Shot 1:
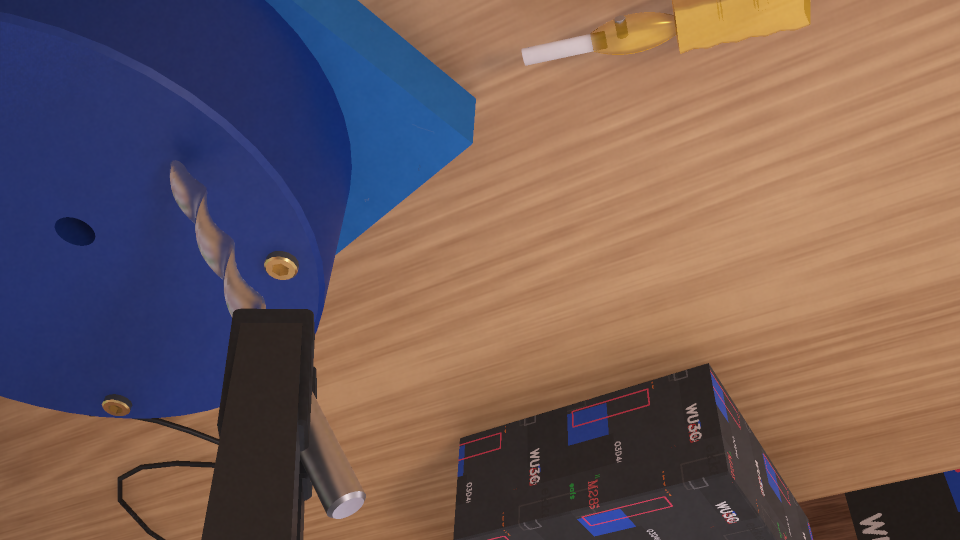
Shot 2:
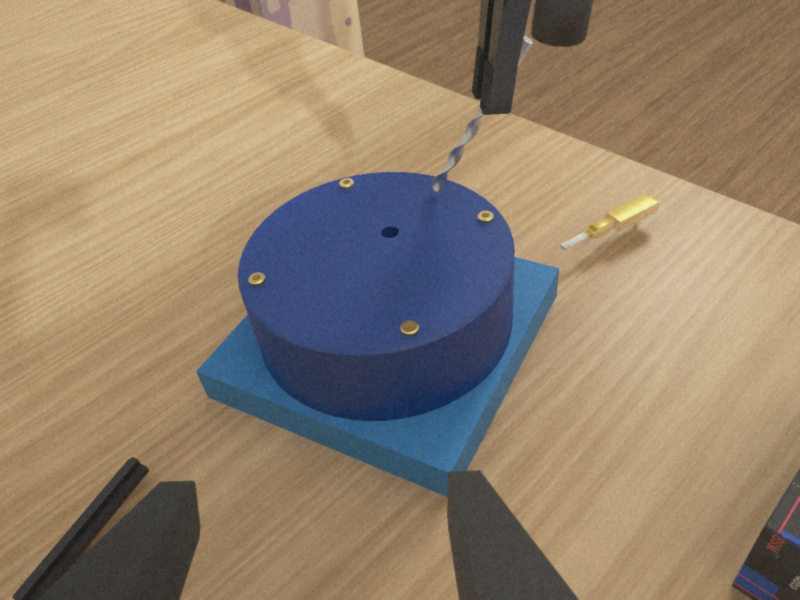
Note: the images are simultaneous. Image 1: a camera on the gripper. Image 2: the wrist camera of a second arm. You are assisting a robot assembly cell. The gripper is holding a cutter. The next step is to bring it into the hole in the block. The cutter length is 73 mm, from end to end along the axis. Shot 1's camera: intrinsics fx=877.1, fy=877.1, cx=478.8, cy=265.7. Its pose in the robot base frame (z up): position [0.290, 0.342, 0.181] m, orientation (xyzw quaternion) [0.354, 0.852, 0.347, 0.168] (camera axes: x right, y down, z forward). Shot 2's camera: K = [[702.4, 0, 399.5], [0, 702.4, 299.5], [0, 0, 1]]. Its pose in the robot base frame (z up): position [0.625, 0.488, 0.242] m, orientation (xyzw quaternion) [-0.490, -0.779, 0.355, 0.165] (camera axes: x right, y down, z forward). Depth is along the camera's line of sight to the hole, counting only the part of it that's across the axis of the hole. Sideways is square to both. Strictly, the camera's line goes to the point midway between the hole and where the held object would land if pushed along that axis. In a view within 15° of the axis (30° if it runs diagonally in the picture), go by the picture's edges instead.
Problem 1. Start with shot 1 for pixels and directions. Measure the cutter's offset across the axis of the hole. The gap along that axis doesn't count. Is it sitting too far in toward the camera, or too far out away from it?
Too far in toward the camera
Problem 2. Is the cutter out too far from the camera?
No
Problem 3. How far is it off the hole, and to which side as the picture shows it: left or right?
12 mm to the right
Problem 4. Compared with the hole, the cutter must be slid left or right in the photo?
Left
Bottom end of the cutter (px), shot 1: [179, 171]
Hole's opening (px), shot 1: [75, 231]
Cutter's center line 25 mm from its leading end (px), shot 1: [226, 265]
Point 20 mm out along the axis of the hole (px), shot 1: [34, 308]
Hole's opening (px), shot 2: [390, 232]
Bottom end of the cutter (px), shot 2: [435, 188]
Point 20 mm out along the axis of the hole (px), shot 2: [385, 192]
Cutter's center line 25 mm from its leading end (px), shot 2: [463, 141]
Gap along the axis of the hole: 3 mm
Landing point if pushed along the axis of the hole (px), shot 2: [435, 193]
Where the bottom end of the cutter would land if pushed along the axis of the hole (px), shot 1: [183, 161]
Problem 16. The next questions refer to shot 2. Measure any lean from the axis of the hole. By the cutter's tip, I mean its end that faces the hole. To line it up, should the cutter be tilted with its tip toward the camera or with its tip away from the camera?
Tilt it 3° with its tip away from the camera.
